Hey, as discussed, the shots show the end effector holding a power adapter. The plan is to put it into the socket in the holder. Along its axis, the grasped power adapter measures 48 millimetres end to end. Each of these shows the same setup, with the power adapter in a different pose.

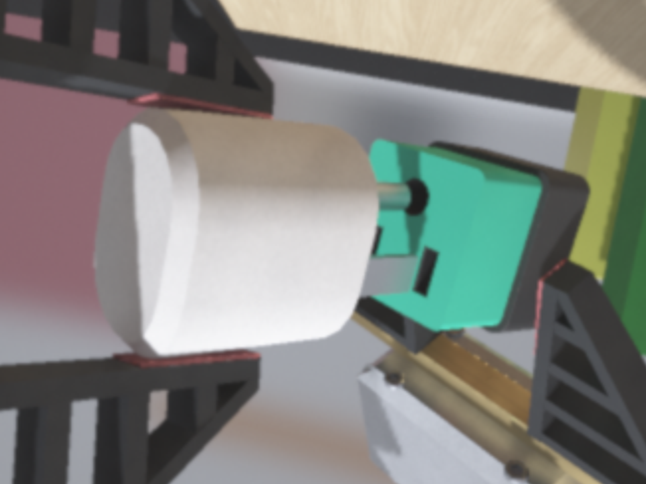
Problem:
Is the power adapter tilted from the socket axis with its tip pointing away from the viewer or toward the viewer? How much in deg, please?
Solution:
3° toward
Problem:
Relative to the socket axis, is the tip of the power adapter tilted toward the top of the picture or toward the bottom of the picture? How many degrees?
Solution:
2° up
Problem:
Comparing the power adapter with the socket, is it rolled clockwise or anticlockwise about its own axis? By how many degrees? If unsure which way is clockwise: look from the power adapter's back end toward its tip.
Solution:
2° clockwise
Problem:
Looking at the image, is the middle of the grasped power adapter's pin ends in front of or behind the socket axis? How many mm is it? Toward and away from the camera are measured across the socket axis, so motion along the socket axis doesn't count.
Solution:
0.4 mm behind

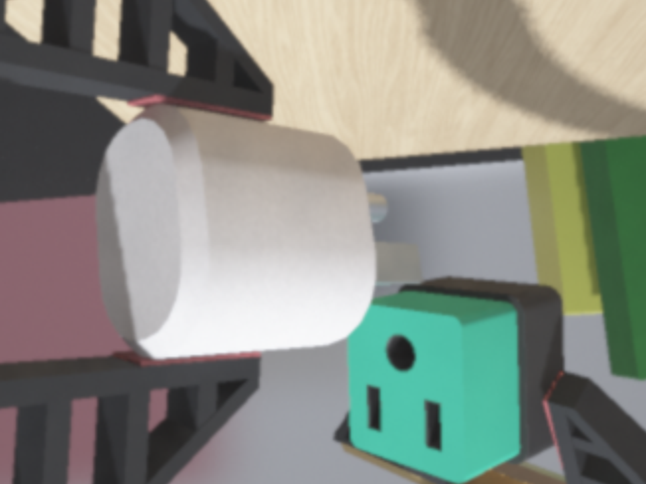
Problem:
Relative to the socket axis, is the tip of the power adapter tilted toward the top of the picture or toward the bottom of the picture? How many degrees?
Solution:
6° down
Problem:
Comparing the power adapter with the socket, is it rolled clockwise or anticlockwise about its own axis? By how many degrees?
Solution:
15° anticlockwise

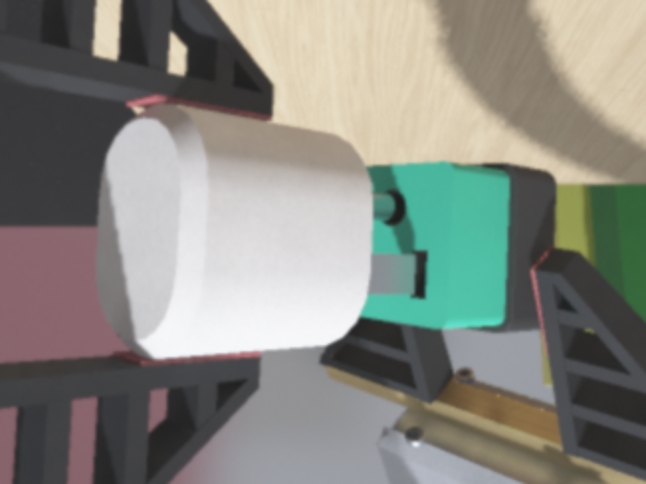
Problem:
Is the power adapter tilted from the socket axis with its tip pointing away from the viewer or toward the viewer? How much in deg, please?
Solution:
0°
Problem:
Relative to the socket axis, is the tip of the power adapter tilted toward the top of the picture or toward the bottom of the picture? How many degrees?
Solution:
0°
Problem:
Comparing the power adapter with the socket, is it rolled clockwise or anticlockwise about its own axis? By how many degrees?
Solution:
0°
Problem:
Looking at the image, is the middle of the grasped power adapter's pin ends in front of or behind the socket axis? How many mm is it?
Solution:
0.0 mm

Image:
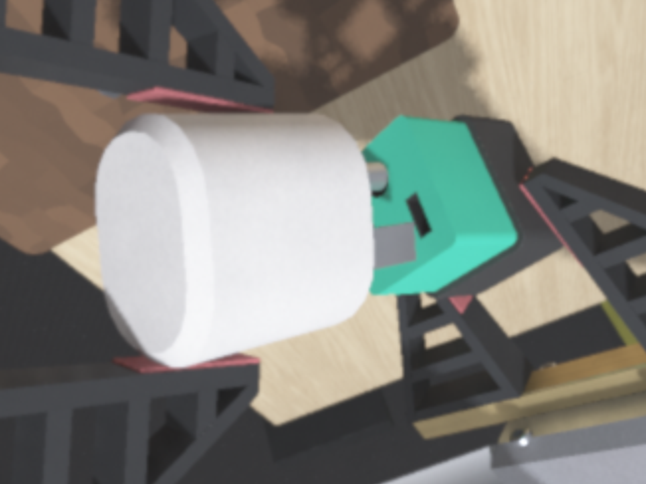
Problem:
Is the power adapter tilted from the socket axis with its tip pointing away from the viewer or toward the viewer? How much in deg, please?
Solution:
7° away
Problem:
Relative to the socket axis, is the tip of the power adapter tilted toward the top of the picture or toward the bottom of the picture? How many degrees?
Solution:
5° up
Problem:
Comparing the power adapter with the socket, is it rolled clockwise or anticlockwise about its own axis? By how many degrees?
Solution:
29° clockwise
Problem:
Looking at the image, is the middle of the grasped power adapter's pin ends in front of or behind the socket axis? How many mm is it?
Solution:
8.7 mm in front

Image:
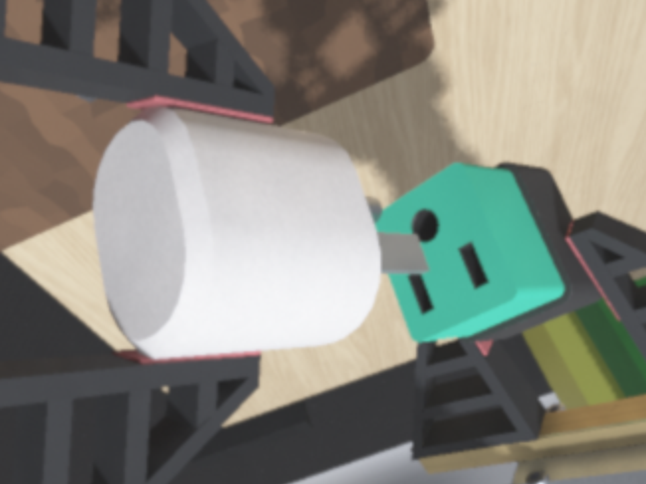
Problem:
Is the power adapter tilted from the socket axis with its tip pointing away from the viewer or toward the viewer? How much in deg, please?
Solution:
1° toward
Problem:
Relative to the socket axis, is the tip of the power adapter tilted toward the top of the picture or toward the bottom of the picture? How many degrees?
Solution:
1° down
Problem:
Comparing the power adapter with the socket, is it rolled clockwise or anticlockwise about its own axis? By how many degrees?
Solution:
1° clockwise
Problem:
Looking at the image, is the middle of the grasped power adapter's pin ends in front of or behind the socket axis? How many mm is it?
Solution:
1.4 mm in front

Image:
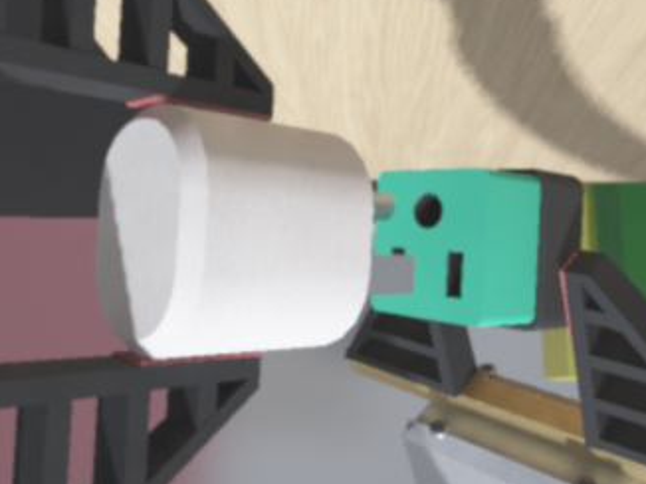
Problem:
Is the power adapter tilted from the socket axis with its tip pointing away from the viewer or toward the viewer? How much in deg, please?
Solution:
0°
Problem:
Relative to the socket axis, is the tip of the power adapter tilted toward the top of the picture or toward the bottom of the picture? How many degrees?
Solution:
0°
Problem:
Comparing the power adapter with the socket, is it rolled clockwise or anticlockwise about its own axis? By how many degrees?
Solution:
0°
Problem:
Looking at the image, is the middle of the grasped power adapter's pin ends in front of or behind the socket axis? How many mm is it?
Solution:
0.0 mm

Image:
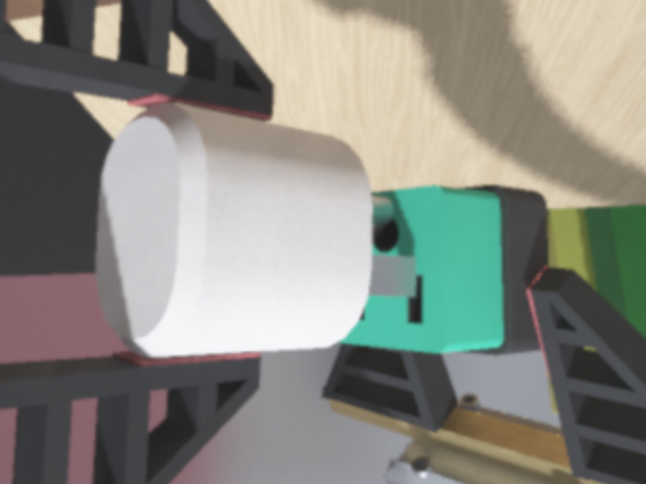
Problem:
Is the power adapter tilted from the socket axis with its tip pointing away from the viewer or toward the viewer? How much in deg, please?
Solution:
0°
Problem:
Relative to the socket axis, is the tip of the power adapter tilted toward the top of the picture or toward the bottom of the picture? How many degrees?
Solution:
1° down
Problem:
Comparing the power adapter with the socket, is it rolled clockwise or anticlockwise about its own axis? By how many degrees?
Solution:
1° clockwise
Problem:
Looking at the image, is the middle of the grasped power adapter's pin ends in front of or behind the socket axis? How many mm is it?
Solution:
0.9 mm in front

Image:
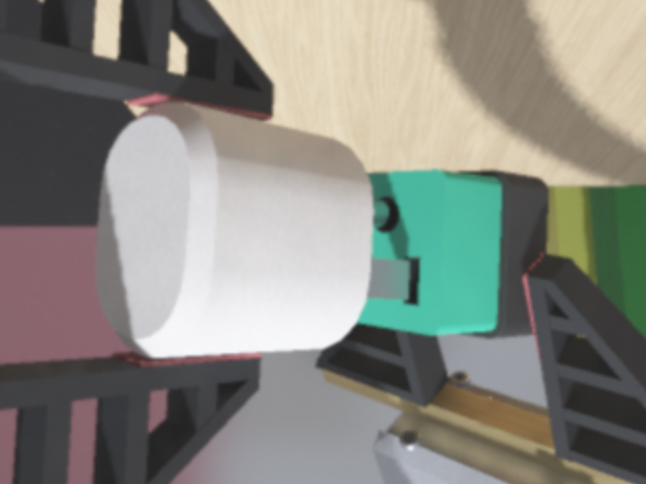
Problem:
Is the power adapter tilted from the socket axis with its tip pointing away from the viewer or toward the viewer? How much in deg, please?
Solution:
3° away
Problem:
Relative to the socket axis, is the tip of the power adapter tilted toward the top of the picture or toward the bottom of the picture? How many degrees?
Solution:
2° down
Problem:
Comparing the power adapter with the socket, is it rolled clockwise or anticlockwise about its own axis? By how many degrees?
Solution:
1° anticlockwise
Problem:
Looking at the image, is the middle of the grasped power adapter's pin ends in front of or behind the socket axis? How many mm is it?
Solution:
0.2 mm in front
